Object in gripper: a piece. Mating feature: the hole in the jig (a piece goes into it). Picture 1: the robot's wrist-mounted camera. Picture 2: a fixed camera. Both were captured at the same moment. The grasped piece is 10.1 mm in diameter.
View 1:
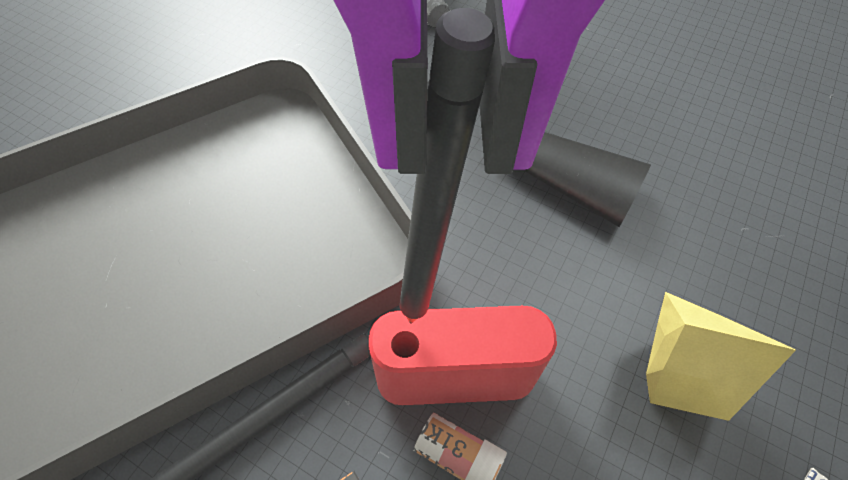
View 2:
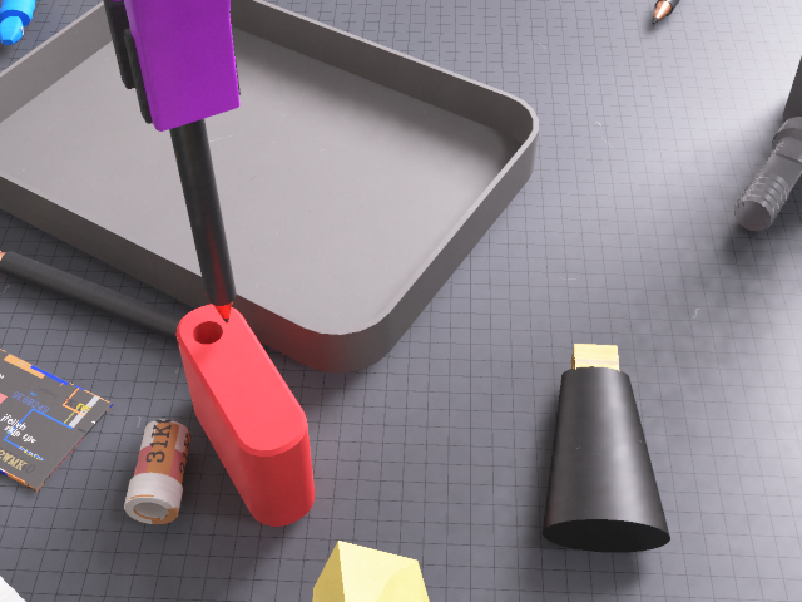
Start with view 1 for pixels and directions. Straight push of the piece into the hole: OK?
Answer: No. Tilt the piece's upper end 5° to the left and 2° further from the camera, pivoting on its leading end. Shift the piece 3 mm to the left and 7 mm nearer to the camera. Then slide it straight in.
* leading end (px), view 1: [410, 322]
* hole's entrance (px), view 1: [405, 344]
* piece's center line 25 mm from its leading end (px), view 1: [416, 295]
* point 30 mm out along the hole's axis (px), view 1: [402, 311]
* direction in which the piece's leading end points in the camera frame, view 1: [-0.08, 0.50, 0.86]
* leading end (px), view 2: [226, 322]
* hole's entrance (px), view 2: [207, 332]
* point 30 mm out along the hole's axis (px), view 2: [195, 274]
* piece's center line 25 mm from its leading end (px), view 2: [218, 278]
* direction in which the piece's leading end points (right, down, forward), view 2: [-0.01, 0.59, 0.81]
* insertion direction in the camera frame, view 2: [0.00, 0.66, 0.75]
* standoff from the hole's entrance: 4 mm
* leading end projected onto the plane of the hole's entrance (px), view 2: [228, 329]
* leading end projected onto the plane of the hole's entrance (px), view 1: [411, 327]

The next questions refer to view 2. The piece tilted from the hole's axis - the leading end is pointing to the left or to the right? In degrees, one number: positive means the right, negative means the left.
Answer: 1
